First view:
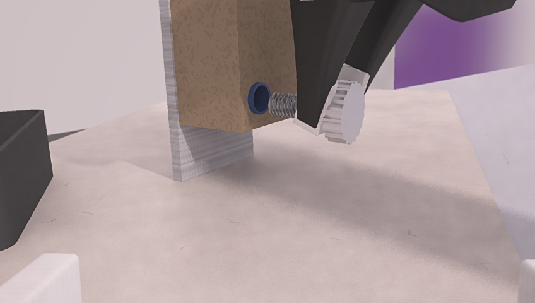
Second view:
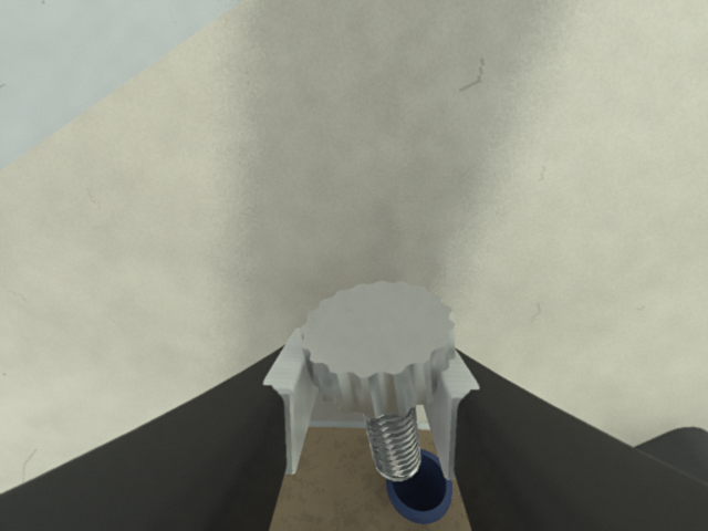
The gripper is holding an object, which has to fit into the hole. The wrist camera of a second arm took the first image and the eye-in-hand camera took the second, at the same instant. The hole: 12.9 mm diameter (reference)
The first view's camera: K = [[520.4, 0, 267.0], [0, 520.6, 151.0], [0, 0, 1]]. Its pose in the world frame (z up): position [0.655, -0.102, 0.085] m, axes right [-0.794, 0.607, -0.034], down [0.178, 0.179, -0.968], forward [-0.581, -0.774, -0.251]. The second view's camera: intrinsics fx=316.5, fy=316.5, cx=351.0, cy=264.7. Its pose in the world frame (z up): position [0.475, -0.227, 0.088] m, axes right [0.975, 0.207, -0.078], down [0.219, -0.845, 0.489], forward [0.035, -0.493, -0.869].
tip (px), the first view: (273, 103)
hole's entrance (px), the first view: (261, 98)
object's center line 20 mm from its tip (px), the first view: (310, 108)
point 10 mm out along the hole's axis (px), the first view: (278, 99)
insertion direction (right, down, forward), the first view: [-0.81, -0.12, 0.58]
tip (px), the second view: (396, 457)
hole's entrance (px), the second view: (418, 480)
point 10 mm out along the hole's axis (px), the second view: (419, 456)
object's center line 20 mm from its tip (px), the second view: (387, 400)
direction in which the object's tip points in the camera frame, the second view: [0.16, 0.89, 0.43]
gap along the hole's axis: 0.004 m
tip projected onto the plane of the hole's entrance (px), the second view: (397, 466)
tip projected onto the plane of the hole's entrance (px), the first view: (267, 103)

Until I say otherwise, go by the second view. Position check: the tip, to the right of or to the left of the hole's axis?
left

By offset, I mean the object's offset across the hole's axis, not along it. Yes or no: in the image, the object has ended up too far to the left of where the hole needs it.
Yes

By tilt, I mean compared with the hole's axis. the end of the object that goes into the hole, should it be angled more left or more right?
left

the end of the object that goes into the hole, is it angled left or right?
right

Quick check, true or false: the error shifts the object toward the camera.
False

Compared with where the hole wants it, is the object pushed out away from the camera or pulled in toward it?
Pushed out

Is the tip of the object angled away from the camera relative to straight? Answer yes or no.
no

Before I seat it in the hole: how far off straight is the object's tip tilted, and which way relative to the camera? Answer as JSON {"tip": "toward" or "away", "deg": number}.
{"tip": "toward", "deg": 2}
